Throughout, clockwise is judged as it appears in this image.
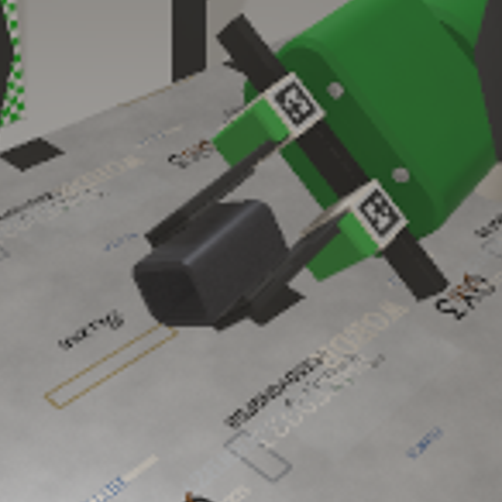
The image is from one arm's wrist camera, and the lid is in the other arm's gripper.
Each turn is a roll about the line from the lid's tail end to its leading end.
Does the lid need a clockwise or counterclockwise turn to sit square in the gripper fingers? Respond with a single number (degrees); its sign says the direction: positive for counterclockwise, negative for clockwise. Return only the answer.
+19
